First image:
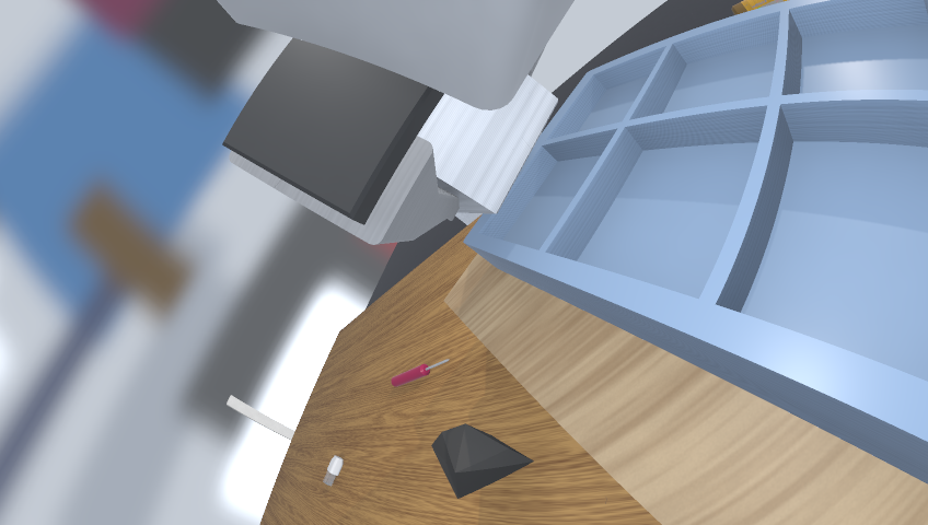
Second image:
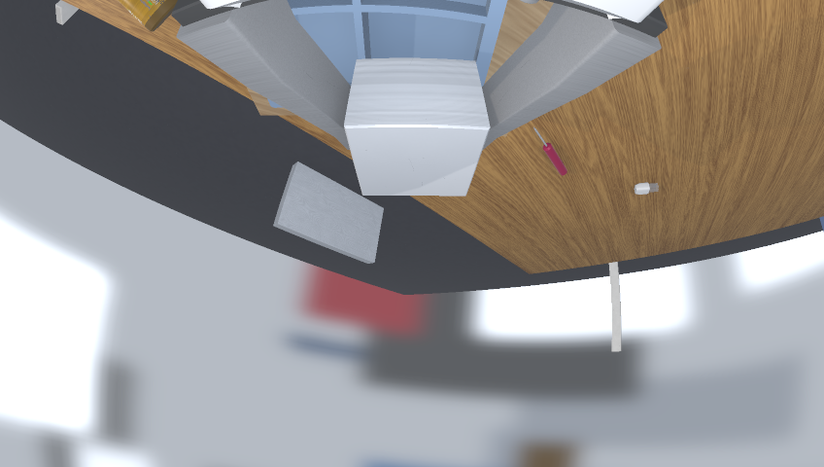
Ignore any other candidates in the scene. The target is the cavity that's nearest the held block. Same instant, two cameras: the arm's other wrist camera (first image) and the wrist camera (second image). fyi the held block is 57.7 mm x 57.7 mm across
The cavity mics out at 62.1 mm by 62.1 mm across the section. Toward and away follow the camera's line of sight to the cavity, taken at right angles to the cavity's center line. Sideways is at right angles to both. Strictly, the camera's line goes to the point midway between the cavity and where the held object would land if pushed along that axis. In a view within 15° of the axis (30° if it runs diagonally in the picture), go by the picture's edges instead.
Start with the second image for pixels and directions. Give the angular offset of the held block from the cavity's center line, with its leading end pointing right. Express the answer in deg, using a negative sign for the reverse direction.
-6.8

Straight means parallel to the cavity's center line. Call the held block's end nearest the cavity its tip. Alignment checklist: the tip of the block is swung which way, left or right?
left

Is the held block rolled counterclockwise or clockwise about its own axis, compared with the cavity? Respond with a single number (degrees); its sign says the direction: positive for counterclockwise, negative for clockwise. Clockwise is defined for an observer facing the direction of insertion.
1.4

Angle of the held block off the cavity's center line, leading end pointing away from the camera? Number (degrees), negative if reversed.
0.0

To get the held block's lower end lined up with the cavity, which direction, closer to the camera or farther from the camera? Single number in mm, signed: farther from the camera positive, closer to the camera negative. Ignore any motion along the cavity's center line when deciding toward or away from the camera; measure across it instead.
-12.4
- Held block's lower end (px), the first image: (500,161)
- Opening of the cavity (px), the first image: (541,185)
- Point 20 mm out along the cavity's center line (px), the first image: (510,156)
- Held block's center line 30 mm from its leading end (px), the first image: (448,126)
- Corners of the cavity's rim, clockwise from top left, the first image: (541,145), (617,128), (538,250), (478,233)
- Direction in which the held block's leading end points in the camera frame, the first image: [0.82, 0.46, 0.35]
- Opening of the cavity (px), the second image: (419,62)
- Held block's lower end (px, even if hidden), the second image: (415,98)
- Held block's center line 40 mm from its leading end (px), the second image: (415,156)
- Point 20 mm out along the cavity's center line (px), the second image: (415,83)
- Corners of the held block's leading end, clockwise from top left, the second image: (358,59), (473,61), (458,132), (369,131)
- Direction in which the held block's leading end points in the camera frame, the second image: [0.00, -0.93, 0.36]
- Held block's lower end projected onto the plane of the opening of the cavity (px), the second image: (418,78)
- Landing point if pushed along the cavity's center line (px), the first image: (528,186)

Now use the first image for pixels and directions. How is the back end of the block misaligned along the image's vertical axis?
Tilted down

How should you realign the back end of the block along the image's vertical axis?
Tilt it up
